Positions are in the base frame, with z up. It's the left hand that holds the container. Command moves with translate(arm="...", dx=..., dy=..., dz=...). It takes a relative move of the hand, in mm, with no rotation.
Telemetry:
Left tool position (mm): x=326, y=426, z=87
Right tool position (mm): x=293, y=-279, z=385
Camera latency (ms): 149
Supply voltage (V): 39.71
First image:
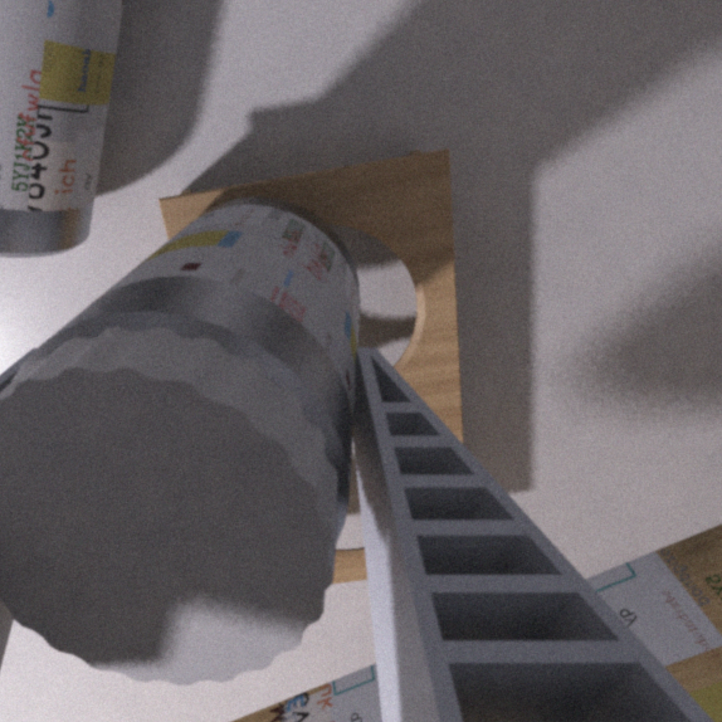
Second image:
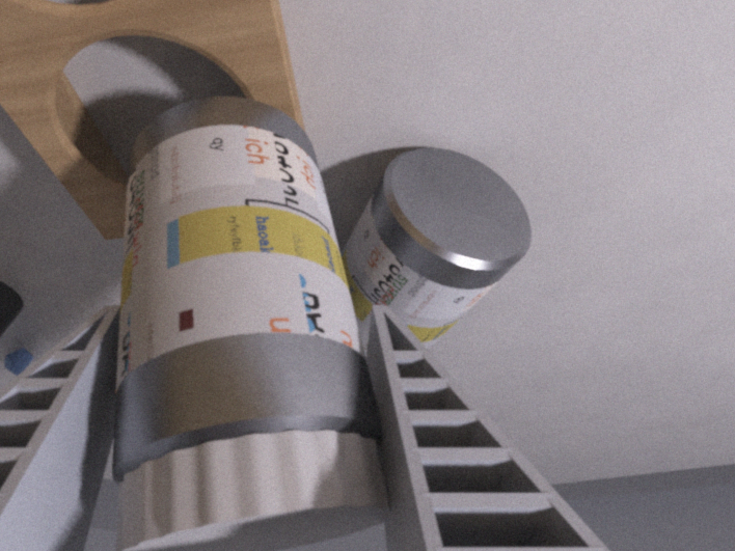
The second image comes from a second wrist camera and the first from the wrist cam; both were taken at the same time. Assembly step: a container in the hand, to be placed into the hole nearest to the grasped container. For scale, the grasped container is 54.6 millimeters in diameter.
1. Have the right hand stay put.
translate(arm="right", dx=0, dy=0, dz=0)
